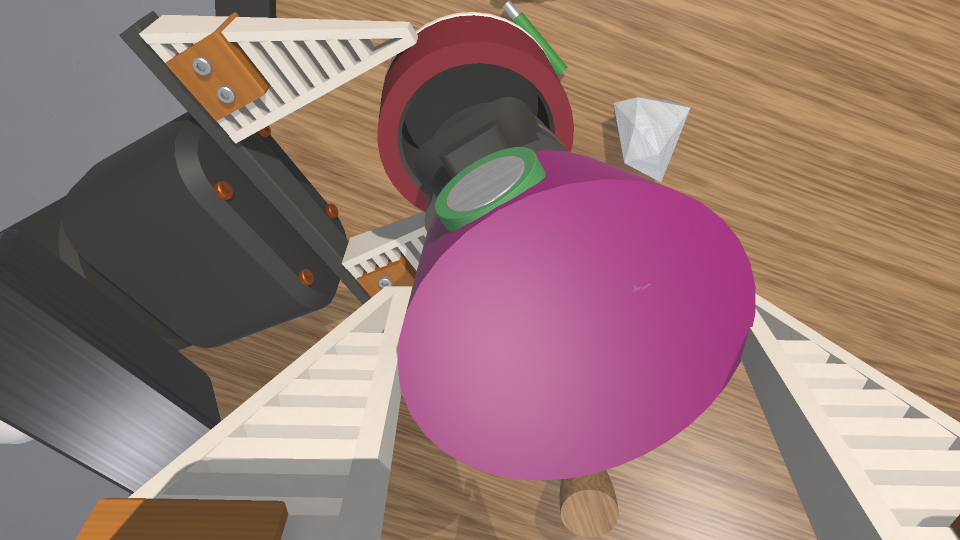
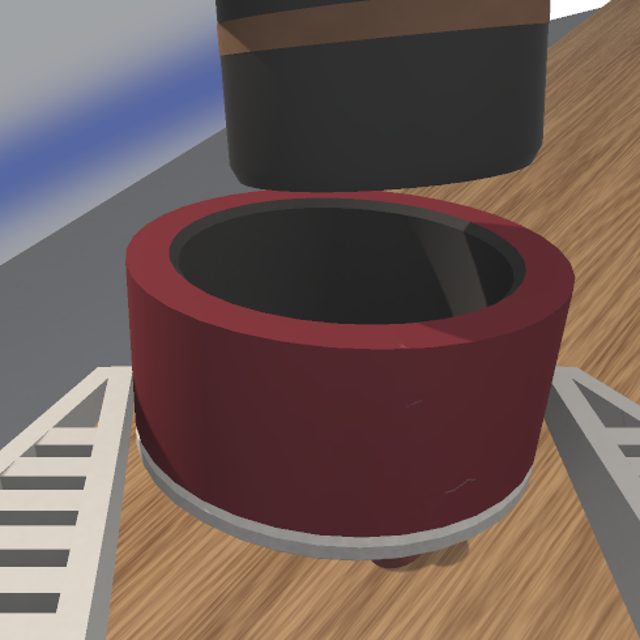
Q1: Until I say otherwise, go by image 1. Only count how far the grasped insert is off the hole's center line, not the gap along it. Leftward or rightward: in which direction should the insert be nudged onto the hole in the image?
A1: Leftward

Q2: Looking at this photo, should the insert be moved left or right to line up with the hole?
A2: It should be moved left.

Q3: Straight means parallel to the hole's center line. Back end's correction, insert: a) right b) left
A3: b

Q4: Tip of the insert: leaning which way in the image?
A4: Left

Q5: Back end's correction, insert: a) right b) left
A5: b

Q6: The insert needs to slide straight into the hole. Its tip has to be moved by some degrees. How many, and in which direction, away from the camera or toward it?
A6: 7 degrees, toward the camera.

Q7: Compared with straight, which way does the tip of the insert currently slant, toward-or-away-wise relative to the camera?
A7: Away from the camera

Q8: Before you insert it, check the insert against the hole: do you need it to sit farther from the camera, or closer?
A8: Closer
